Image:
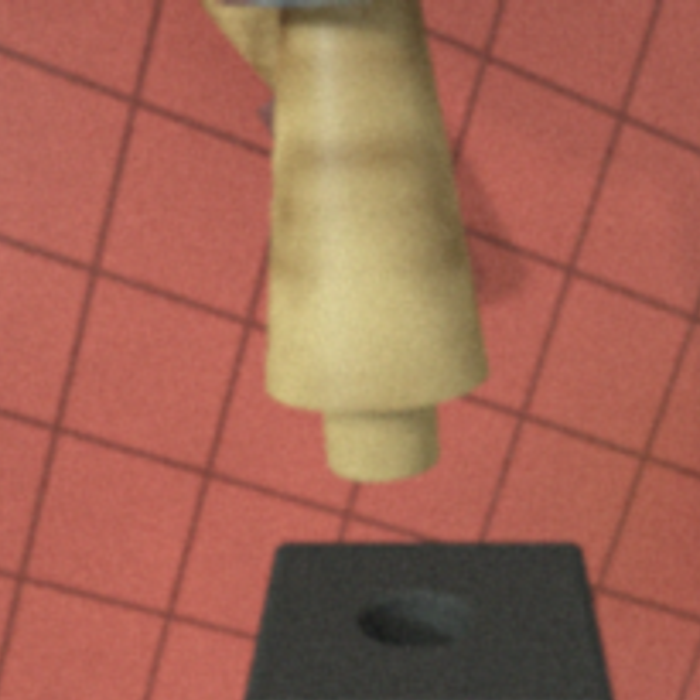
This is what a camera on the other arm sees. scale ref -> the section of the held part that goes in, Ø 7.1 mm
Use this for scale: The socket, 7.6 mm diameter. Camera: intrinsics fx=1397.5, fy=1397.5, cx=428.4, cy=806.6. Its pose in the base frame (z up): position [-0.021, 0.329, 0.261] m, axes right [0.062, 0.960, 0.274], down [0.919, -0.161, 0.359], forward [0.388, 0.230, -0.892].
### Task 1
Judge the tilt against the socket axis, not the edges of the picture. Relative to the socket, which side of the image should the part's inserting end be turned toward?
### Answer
Left
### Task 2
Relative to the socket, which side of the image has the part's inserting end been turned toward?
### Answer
Right
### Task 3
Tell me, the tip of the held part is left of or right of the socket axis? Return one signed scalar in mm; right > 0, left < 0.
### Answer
-1.9
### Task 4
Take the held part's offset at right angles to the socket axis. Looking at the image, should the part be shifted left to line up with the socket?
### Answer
No
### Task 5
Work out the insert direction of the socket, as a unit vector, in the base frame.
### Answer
[0.98, 0.00, -0.22]
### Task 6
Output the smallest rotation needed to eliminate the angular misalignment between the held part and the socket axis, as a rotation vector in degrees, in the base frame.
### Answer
[-1, 3, -2]
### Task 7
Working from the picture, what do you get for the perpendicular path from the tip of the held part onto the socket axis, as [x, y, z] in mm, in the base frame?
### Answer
[0.0, 1.9, 0.0]
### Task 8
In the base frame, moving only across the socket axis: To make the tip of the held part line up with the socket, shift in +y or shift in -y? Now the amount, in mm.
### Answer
+y, 1.9 mm
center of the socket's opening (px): (414, 618)
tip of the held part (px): (384, 462)
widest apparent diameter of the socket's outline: 111 px
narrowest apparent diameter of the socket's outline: 51 px
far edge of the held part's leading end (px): (384, 444)
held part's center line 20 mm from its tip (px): (357, 109)
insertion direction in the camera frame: [0.00, 0.82, 0.57]
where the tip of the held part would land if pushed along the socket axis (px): (387, 621)
